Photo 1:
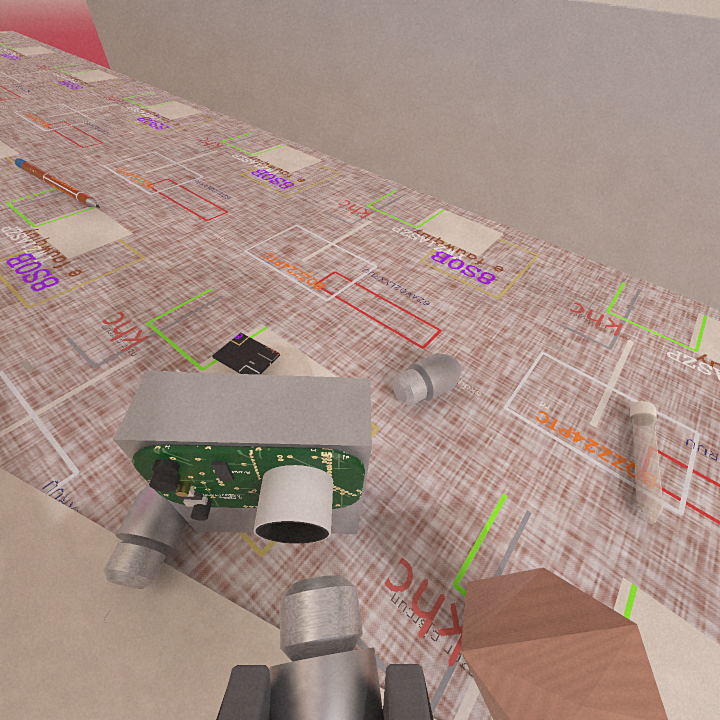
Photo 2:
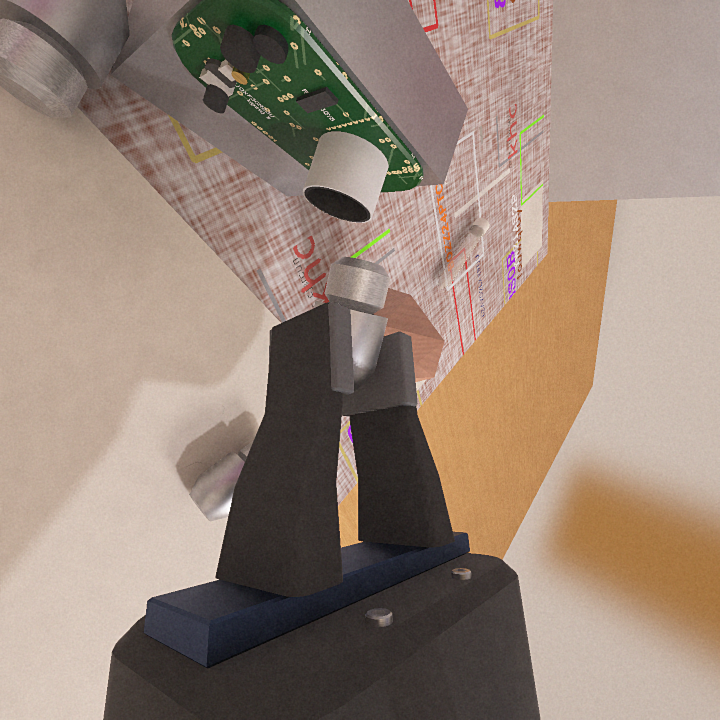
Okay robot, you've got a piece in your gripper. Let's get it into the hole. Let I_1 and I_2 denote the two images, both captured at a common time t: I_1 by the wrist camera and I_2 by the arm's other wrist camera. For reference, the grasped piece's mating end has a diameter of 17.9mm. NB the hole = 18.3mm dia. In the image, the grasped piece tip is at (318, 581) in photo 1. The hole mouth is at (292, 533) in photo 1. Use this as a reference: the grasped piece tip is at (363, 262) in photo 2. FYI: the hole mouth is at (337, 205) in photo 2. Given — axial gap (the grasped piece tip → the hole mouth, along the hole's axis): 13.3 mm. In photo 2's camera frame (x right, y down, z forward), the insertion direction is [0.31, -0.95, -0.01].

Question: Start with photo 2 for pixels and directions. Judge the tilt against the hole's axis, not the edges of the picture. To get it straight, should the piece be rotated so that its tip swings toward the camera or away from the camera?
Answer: Away from the camera
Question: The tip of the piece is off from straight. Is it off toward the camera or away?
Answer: toward
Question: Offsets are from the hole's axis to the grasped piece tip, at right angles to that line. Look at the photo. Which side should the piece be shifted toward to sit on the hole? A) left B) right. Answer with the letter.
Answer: A
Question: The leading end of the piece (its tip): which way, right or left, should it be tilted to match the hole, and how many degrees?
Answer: Right, 5°
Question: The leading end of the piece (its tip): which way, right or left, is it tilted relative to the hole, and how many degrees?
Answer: Left, 5°
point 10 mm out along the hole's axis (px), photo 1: (288, 573)
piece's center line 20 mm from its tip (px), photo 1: (325, 694)
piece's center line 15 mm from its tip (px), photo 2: (351, 312)
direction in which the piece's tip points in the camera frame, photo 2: [0.23, -0.96, -0.14]
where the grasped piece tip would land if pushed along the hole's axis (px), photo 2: (377, 219)
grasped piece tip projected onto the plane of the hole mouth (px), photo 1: (321, 523)
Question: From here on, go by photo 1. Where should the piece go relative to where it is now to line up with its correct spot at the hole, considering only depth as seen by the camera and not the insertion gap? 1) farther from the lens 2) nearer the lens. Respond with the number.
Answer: 1
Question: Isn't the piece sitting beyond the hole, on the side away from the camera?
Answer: No
